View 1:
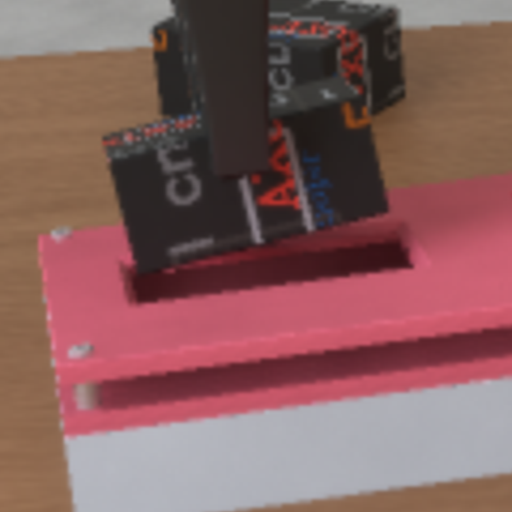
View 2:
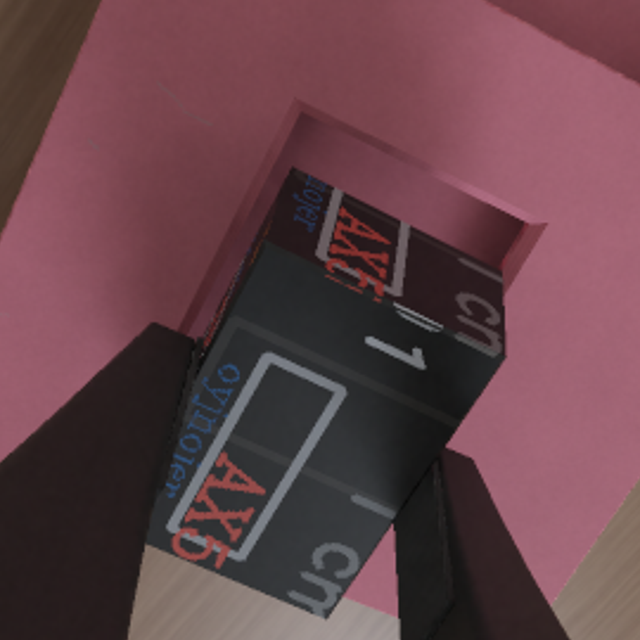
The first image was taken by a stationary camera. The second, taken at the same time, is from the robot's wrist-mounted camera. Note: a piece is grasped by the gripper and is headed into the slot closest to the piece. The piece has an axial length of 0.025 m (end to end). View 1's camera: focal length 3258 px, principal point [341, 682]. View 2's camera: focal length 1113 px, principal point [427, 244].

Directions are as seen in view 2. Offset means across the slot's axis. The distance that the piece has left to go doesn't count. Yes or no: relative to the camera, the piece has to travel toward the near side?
Yes

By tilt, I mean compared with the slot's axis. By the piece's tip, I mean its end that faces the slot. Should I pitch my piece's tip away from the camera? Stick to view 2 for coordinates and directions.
Yes.

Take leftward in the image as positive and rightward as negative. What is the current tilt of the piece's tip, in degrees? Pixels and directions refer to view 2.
-5°

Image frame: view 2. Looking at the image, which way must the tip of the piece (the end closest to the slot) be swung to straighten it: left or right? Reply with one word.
left

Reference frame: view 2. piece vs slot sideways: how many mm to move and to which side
2 mm, right

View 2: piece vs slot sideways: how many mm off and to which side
2 mm, left
